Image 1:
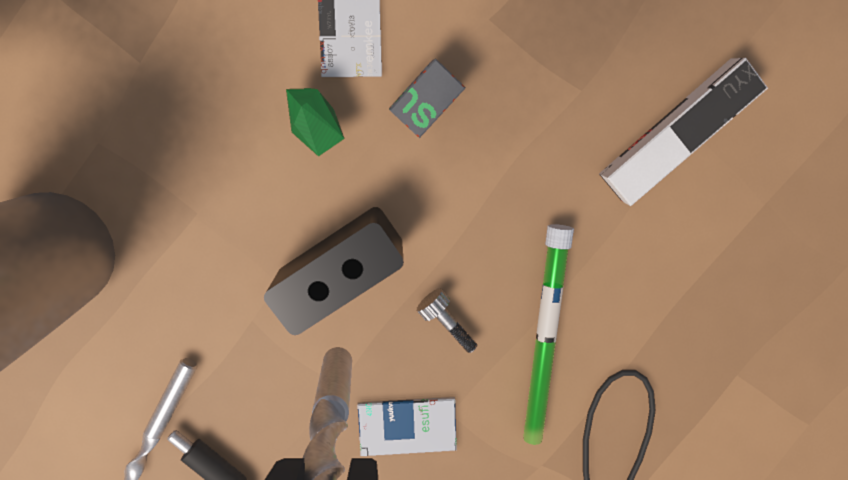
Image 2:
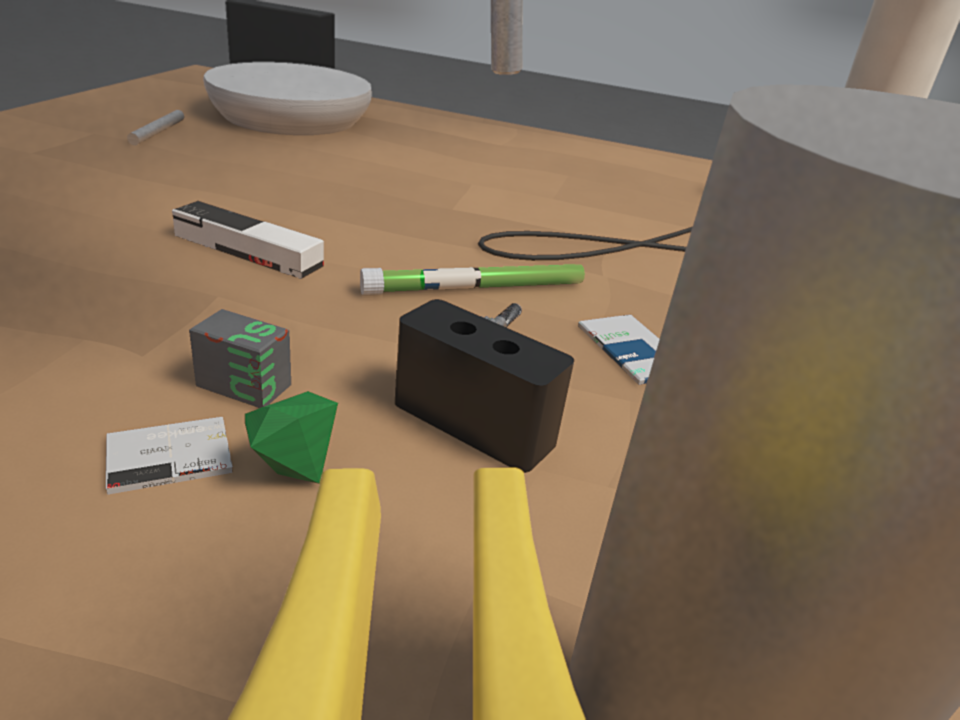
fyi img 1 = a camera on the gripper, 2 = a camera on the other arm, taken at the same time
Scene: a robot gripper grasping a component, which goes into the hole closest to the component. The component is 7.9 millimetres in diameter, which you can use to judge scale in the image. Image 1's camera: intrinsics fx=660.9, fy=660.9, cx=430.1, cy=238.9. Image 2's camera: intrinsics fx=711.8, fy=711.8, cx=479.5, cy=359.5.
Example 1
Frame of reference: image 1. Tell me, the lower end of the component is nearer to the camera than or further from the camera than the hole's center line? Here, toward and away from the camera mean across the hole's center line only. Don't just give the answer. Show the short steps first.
Image 1: leading end at (337, 360), hole at (352, 269)
Image 2: leading end at (506, 72), hole at (463, 328)
Let g be the gap along the axis, d the offset away from image 1's camera, and s the offset to the right in image 1
s ≈ 1.0 mm
In image 1 it looks 25.3 mm out along the axis: 0.29 g + 0.96 d - 0.01 s = 25.3
In image 2 it looks 66.2 mm out along the axis: 0.87 g + 0.1 d + 0.49 s = 66.2
Solving: g = 75.1 mm, d = 3.7 mm
=> Further
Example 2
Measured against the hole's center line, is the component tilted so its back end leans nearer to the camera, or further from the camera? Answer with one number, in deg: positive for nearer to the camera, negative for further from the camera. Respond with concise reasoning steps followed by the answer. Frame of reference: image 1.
Leading end at (337, 360)
50 mm back along its center line: (327, 434)
If it were straight, that would be at (318, 463)
The difference has a component of 29.1 px nearer to the camera
At about 4.49 px/mm, that's 29.1 / 4.49 = 6.5 mm
Its back end leans asin(6.5 / 50) = 7° that way, so its leading end points further from the camera
=> 7
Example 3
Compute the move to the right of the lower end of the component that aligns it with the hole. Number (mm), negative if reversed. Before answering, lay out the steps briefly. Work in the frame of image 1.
Leading end at (337, 360), hole at (352, 269)
Gap along the axis ≈ 75.2 mm
Pushed straight in, it lands at (353, 279)
Its miss has a component of 2.7 px to the right
Scale that way ≈ 2.62 px/mm
Offset = 2.7 / 2.62 = 1.0 mm
=> -1.0
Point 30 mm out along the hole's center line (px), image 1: (347, 293)
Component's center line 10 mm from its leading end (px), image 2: (506, 29)
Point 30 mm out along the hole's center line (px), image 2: (473, 237)
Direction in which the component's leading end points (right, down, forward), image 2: [0.02, 0.84, 0.54]
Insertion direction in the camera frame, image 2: [-0.11, 0.84, 0.53]
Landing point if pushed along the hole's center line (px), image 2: (475, 326)
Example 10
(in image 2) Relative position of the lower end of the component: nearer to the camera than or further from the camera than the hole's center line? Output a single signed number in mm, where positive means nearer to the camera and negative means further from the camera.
-1.9
